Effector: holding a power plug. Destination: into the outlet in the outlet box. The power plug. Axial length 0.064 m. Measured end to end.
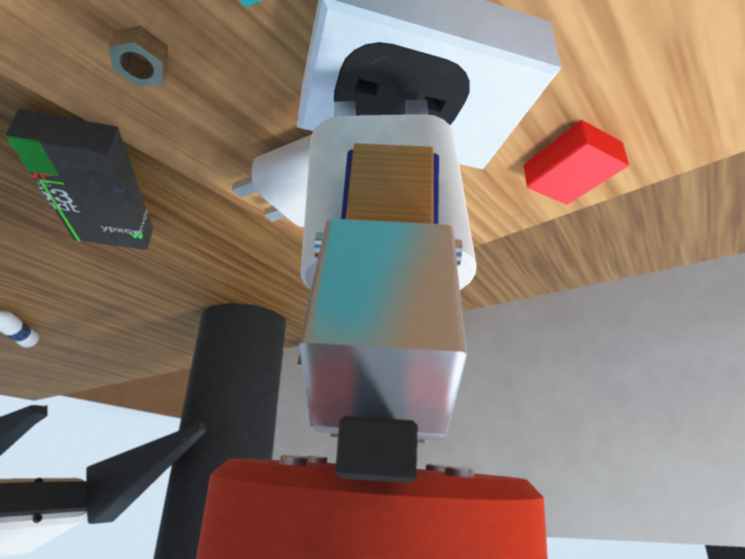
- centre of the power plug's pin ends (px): (380,105)
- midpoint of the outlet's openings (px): (400,95)
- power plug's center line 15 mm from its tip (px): (381,138)
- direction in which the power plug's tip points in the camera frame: [-0.02, -0.84, 0.54]
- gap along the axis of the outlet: 4.4 mm
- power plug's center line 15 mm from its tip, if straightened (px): (379,142)
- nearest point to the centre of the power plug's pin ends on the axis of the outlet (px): (400,106)
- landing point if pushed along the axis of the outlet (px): (380,95)

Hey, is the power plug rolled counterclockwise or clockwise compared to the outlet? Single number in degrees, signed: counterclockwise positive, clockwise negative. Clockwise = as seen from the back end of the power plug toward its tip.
17

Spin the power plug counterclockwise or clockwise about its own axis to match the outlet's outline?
clockwise

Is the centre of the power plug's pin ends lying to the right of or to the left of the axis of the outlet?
left

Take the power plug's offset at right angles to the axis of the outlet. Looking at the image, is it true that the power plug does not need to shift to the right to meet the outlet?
No

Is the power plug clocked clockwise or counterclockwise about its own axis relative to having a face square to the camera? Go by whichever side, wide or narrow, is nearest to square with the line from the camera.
clockwise

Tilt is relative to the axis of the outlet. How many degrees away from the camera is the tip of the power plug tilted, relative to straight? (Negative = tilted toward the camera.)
6°
